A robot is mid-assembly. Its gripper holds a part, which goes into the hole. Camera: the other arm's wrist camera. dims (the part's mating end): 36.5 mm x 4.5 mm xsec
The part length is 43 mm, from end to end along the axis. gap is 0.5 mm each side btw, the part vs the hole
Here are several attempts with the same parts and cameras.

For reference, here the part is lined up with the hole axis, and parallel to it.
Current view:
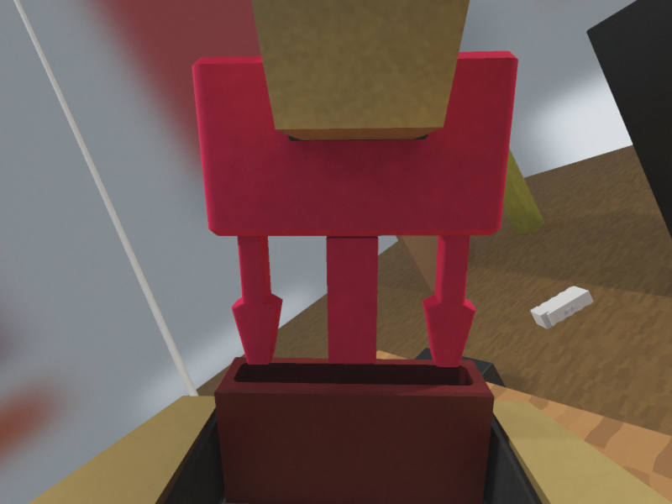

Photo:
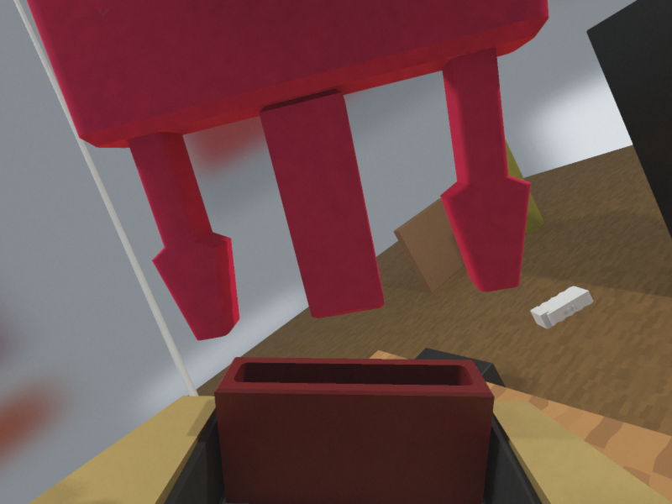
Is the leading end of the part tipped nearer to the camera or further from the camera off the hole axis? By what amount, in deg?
Further, 0.4°
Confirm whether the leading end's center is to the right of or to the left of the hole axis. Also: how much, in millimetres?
Left, 0.3 mm
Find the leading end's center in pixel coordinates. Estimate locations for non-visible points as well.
(349, 306)
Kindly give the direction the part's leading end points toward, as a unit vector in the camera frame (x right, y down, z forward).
[0.21, 0.95, 0.24]
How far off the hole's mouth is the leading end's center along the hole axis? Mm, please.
18.7 mm

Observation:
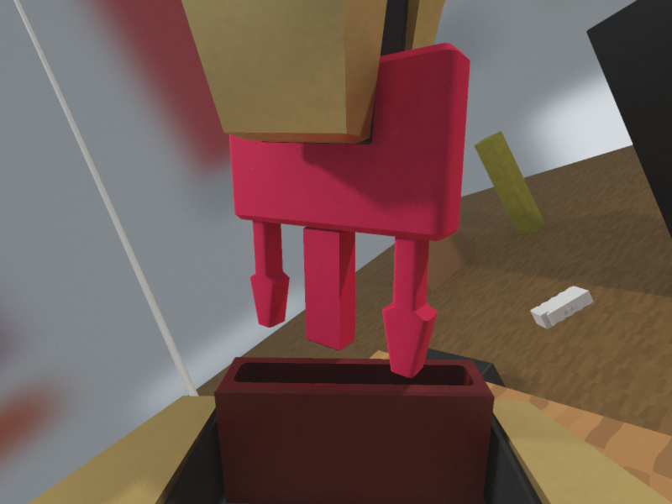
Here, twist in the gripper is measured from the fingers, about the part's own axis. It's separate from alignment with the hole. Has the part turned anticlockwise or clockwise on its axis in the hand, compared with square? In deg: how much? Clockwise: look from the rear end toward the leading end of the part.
Clockwise, 11.2°
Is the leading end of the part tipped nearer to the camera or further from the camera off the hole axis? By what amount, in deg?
Nearer, 1.8°
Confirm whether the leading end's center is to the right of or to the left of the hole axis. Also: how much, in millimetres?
Left, 3.6 mm
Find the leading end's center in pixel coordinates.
(330, 341)
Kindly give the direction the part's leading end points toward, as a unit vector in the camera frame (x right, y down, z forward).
[0.01, 0.98, 0.22]
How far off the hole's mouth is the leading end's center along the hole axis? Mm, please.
2.6 mm

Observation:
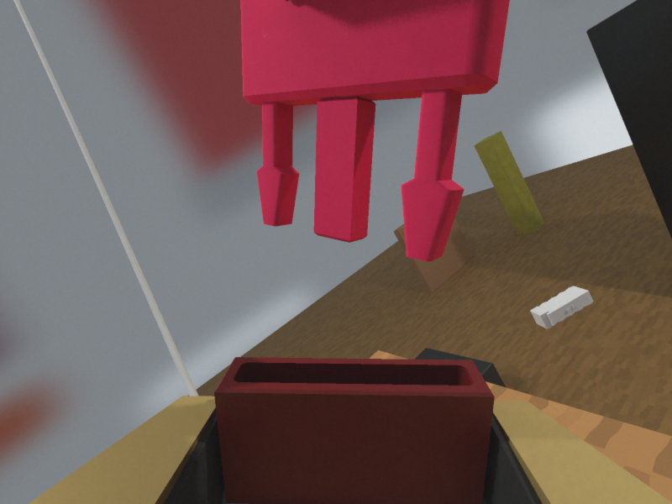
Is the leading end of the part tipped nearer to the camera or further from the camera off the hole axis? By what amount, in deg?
Further, 0.6°
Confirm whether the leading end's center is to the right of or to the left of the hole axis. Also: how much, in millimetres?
Left, 1.8 mm
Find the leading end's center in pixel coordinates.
(340, 237)
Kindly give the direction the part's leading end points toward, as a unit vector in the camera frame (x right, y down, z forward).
[-0.04, 0.96, 0.26]
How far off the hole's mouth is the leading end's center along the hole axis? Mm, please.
21.5 mm
